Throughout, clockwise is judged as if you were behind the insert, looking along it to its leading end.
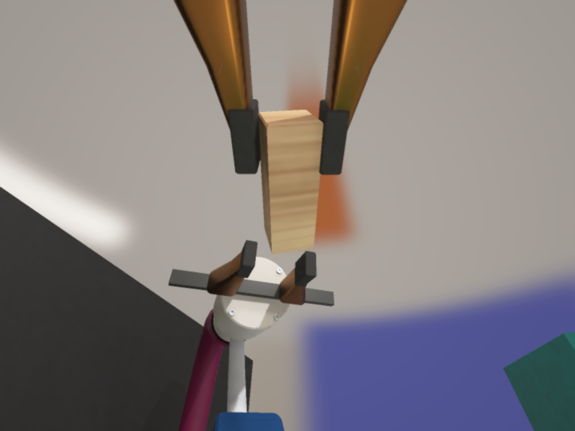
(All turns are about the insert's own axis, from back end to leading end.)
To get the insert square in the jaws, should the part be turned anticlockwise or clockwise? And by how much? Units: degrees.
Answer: 15 deg clockwise
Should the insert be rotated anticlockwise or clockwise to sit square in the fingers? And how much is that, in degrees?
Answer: 15 deg clockwise
